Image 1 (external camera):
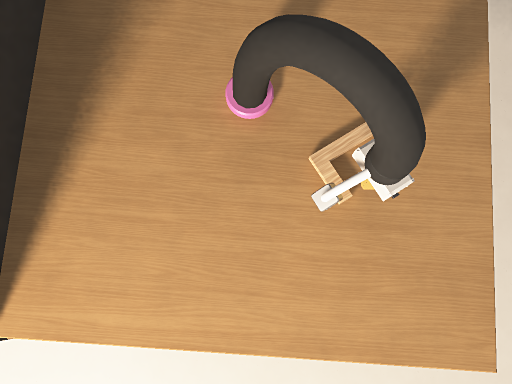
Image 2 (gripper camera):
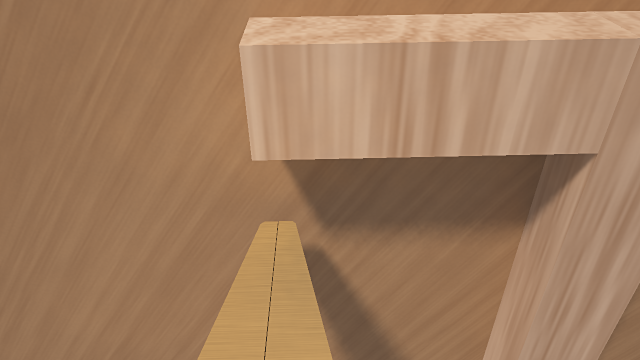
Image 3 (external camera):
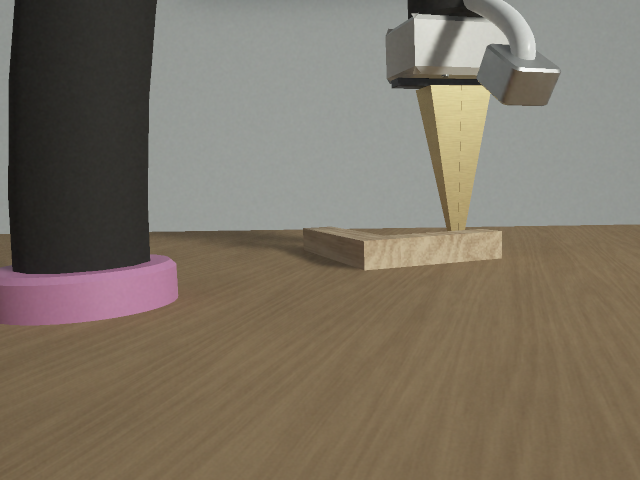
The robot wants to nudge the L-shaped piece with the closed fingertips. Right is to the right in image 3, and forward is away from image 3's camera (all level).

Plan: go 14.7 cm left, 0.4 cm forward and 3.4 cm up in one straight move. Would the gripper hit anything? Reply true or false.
false
